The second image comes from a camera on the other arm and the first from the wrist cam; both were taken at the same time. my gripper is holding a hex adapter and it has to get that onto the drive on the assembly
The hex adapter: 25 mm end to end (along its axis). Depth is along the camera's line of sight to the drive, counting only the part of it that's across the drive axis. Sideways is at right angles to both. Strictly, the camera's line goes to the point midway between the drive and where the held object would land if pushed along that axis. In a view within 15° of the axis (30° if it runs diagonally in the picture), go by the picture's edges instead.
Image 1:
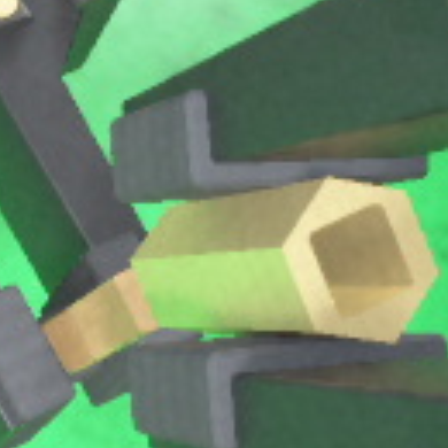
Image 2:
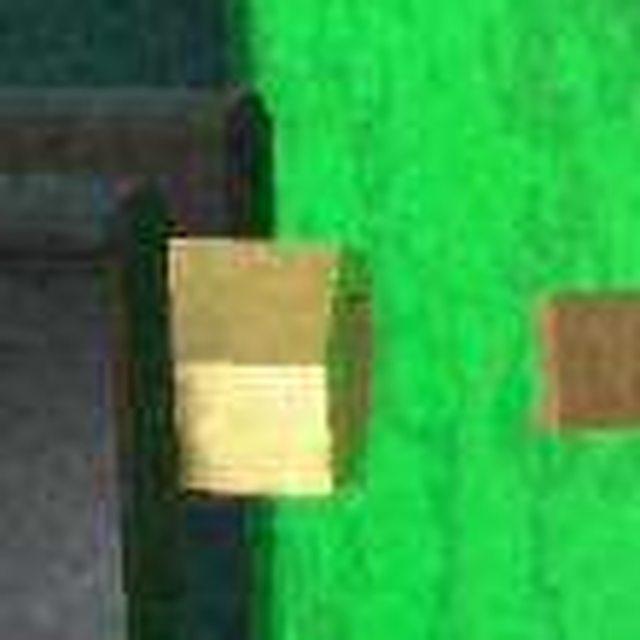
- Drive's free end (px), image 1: (153, 293)
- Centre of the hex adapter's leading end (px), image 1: (192, 270)
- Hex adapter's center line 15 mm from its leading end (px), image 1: (282, 265)
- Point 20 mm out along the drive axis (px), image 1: (252, 234)
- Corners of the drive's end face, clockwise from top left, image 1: (112, 276), (164, 253), (194, 310), (142, 334)
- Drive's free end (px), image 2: (546, 362)
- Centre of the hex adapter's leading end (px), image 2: (355, 368)
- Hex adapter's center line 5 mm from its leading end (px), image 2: (248, 365)
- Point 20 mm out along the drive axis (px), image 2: (108, 381)
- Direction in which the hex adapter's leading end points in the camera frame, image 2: [0.99, 0.02, -0.12]
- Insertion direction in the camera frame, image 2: [0.99, -0.03, 0.11]
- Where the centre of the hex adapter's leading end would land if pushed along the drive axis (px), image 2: (545, 359)
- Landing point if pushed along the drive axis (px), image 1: (152, 294)
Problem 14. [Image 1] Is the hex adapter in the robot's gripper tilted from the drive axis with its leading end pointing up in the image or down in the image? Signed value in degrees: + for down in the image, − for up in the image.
-13
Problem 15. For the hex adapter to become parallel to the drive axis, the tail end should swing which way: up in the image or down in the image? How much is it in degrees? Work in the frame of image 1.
Up, 13°
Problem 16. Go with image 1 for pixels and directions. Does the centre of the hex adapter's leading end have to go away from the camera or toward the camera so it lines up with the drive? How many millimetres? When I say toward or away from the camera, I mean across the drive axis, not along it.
0 mm
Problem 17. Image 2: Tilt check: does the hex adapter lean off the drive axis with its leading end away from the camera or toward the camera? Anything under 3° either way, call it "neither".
Toward
